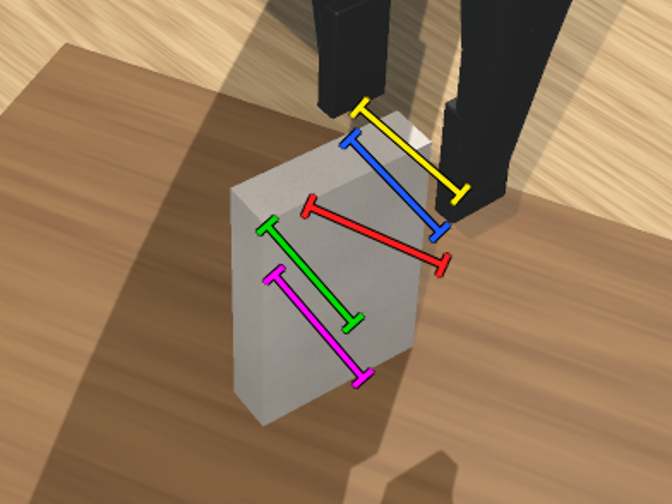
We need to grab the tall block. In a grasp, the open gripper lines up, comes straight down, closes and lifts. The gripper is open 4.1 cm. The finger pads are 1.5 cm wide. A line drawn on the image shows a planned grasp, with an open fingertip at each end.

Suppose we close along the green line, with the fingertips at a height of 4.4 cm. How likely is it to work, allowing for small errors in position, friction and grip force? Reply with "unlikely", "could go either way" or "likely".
likely
